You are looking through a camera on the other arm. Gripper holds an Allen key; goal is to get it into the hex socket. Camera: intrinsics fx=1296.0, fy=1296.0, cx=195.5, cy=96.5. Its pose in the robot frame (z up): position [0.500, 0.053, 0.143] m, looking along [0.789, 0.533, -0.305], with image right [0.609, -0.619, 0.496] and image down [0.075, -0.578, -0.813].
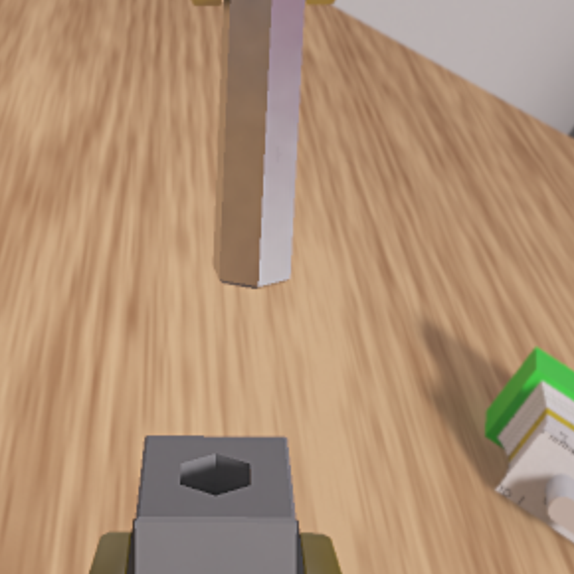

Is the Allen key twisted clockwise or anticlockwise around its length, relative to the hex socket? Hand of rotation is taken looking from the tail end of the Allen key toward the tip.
anticlockwise
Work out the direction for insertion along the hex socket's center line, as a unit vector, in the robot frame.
[0.26, -0.44, -0.86]
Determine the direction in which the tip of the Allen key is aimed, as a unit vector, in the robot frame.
[0.22, -0.43, -0.88]
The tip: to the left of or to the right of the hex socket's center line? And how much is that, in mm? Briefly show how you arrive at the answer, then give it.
Tip at (250, 276), hex socket at (215, 474)
Gap along the axis ≈ 23.9 mm
Pushed straight in, it lands at (248, 497)
Its miss has a component of 33.0 px to the right
Scale that way ≈ 9.67 px/mm
Offset = 33.0 / 9.67 = 3.4 mm
=> 3.4 mm right
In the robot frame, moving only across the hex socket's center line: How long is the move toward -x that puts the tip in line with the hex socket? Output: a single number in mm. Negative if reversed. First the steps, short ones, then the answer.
Move to the right ≈ -3.4 mm, along [0.59, -0.64, 0.50]
Move further from the camera ≈ 4.4 mm, along [0.77, 0.64, -0.09]
x: -3.4 × 0.59 + 4.4 × 0.77 = 1.4 mm
=> -1.4
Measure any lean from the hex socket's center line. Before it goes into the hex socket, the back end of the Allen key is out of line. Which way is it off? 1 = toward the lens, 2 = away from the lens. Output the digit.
2
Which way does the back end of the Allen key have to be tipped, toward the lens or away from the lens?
Toward the lens
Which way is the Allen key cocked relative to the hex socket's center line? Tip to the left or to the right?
left
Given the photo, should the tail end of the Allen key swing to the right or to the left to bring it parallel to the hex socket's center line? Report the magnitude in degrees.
2 degrees left
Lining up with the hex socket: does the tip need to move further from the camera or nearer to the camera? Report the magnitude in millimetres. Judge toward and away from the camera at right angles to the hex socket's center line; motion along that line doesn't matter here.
4.4 mm further
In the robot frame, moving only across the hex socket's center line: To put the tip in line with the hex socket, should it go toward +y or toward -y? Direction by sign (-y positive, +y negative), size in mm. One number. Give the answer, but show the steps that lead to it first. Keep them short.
Move to the right ≈ -3.4 mm, along [0.59, -0.64, 0.50]
Move further from the camera ≈ 4.4 mm, along [0.77, 0.64, -0.09]
y: -3.4 × -0.64 + 4.4 × 0.64 = 5.0 mm
=> -5.0
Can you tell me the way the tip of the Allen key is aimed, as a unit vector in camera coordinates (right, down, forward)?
[-0.03, 0.98, 0.21]
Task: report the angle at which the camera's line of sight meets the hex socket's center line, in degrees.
60
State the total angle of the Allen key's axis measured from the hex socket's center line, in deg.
3
